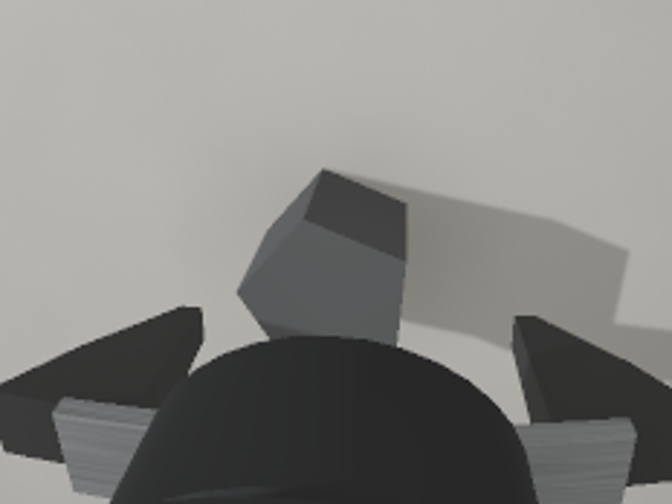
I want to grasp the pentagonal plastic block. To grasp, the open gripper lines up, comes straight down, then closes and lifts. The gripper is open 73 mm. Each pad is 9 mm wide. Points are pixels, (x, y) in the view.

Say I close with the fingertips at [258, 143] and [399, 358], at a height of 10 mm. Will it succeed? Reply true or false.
true
